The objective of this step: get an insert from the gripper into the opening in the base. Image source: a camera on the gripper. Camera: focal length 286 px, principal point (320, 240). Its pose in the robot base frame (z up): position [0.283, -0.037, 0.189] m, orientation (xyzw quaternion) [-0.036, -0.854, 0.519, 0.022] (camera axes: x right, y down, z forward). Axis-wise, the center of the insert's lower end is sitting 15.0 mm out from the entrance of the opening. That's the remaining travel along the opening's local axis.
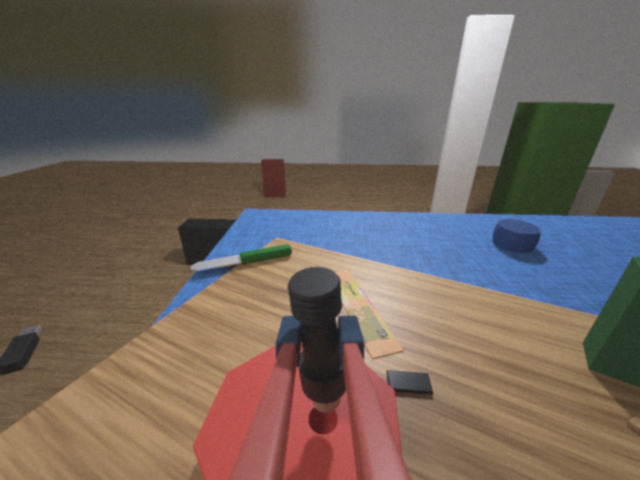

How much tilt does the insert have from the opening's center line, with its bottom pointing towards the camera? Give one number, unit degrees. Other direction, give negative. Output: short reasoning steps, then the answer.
Bottom at (326, 399)
50 mm back along its center line: (319, 331)
If it were straight, that would be at (327, 331)
The difference has a component of 0.6 px nearer to the camera
At about 1.61 px/mm, that's 0.6 / 1.61 = 0.4 mm
Its upper end leans asin(0.4 / 50) = 0° that way
Answer: 0

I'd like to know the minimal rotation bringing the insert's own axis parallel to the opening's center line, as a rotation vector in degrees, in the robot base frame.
[0, -4, 0]

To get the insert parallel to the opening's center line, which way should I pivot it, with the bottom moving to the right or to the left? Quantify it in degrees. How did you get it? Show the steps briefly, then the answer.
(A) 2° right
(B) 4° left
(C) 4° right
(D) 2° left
Bottom at (326, 399)
50 mm back along its center line: (319, 331)
If it were straight, that would be at (327, 331)
The difference has a component of 8.3 px to the left
At about 2.17 px/mm, that's 8.3 / 2.17 = 3.8 mm
Its upper end leans asin(3.8 / 50) = 4° that way, so its bottom points to the right
Answer: B

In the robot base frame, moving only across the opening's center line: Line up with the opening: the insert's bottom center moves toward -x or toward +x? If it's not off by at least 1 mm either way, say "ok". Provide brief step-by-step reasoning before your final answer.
Move to the right ≈ -1.9 mm, along [-0.99, 0.11, 0.00]
Move further from the camera ≈ -1.5 mm, along [-0.11, -0.99, 0.00]
x: -1.9 × -0.99 + -1.5 × -0.11 = 2.0 mm
Answer: +x

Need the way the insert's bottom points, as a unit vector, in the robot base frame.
[-0.08, 0.00, -1.00]

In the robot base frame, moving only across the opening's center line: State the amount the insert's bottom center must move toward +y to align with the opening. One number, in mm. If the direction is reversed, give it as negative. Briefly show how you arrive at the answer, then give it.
Move to the right ≈ -1.9 mm, along [-0.99, 0.11, 0.00]
Move further from the camera ≈ -1.5 mm, along [-0.11, -0.99, 0.00]
y: -1.9 × 0.11 + -1.5 × -0.99 = 1.3 mm
Answer: 1.3

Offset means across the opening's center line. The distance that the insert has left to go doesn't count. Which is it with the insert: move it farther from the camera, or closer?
Move it closer to the camera, 1.5 mm.

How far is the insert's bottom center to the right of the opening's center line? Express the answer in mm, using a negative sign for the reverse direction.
1.9

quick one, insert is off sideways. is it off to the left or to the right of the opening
to the right

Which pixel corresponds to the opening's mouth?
(322, 418)

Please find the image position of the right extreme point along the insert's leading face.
(339, 399)

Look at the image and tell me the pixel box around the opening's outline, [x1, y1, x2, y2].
[308, 404, 337, 434]

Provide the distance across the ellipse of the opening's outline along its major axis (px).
30 px

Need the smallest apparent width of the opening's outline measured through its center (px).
29 px

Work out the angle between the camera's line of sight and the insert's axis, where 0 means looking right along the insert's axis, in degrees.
33°

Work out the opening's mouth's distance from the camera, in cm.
18.9 cm

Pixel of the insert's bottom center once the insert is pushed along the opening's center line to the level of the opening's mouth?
(326, 416)

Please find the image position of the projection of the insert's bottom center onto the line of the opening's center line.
(323, 402)

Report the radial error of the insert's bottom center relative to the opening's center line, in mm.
2.4 mm
